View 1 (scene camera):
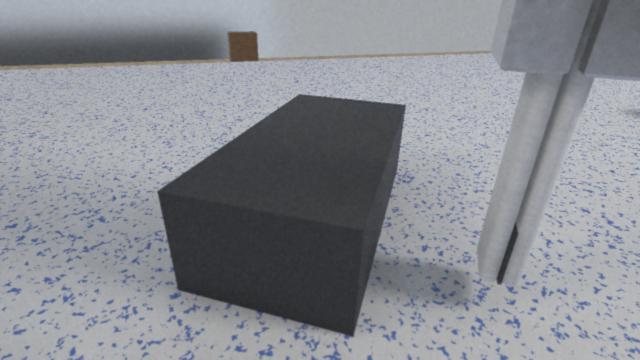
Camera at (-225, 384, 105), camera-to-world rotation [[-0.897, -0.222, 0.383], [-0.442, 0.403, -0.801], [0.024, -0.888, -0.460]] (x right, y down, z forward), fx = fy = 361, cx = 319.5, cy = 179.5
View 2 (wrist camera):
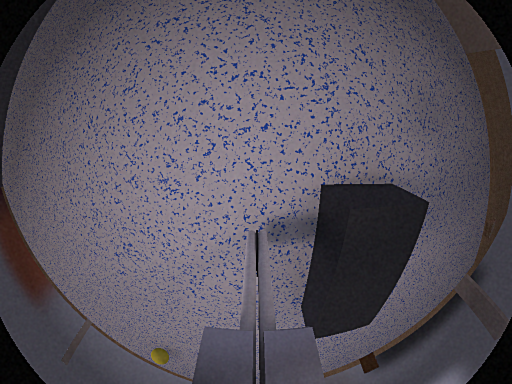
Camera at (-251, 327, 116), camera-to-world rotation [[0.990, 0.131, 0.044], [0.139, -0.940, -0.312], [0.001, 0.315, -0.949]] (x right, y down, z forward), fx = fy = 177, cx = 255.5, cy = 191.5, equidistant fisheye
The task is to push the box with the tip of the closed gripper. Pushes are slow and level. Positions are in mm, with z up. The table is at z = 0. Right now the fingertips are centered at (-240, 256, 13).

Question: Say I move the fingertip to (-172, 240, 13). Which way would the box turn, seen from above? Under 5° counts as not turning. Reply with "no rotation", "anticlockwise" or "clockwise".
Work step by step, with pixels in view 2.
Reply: The push goes from (256, 243) to (335, 263).
In view 2, it goes mostly right.
The center of mass is at (355, 272). Projected to the push's height, it's at (351, 265).
The push's line passes through the center of mass.
Pushing right, through the center of mass, slides it with almost no turn.
Answer: no rotation
